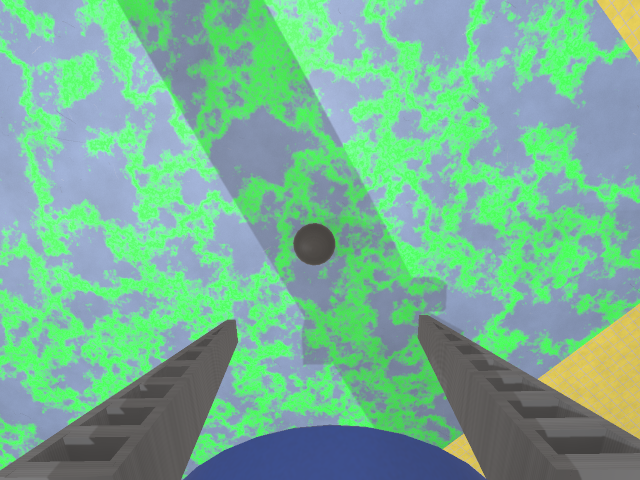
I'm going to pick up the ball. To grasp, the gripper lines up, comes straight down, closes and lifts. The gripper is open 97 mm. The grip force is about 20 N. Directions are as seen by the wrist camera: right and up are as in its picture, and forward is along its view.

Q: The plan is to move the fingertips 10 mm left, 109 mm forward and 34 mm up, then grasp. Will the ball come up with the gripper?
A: No.
